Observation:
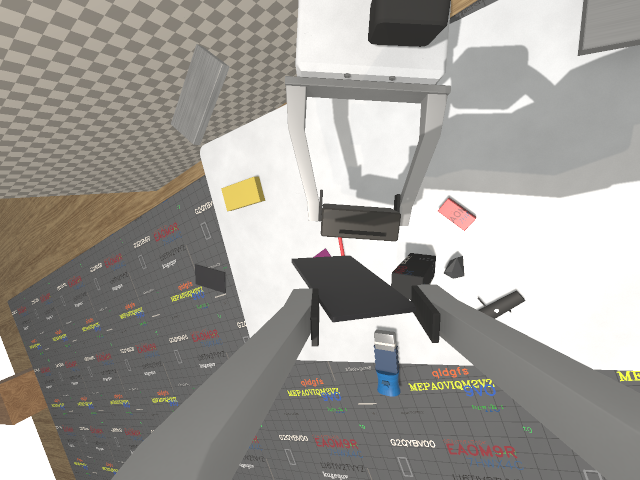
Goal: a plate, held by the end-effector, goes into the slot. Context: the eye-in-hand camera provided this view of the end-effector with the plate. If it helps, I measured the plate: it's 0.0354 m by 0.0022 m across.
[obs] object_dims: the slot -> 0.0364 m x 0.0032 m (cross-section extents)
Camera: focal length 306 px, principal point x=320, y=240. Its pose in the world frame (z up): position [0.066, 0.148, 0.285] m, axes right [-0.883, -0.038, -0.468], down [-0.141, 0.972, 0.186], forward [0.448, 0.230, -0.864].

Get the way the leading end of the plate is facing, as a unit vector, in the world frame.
[0.72, -0.02, -0.70]
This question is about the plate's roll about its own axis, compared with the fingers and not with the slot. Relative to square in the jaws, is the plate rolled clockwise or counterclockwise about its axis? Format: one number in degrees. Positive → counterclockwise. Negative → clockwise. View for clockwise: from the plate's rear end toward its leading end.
-5
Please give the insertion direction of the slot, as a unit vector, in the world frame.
[0.46, 0.00, -0.89]
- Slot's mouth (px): x=362, y=233
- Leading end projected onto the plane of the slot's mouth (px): x=321, y=235
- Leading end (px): x=321, y=258
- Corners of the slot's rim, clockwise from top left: x=339, y=229, x=386, y=232, x=386, y=236, x=339, y=233
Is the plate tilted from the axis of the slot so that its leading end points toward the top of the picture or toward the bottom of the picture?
Up
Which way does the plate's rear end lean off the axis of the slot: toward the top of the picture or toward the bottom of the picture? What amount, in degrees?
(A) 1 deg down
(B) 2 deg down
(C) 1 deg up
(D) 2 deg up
B
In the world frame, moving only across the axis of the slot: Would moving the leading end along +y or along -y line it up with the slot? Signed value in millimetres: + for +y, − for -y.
-3.4
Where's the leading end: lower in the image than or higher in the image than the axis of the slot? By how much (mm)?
2.2 mm lower
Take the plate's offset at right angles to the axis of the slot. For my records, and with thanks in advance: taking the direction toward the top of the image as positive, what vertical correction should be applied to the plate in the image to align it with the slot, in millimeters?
+2.2 mm
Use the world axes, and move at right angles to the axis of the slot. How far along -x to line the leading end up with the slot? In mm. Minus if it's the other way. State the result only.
+27.9
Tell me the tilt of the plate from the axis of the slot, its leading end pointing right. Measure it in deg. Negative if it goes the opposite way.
-18
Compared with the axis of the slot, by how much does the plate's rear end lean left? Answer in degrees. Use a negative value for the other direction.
-18
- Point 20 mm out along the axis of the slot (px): x=366, y=238
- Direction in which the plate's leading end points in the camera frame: [-0.30, -0.25, 0.92]
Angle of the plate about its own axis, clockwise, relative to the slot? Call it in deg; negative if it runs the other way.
-2
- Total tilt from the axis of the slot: 18 deg
